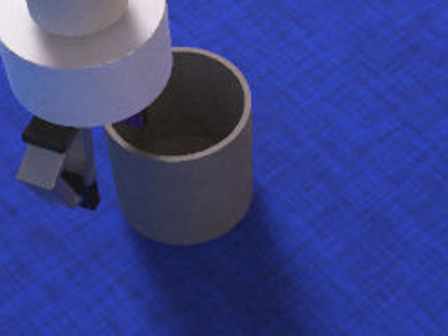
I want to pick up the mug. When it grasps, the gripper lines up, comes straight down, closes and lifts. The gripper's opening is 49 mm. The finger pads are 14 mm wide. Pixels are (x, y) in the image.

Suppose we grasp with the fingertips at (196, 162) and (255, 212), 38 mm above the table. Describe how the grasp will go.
It's held firmly, and lifts cleanly.
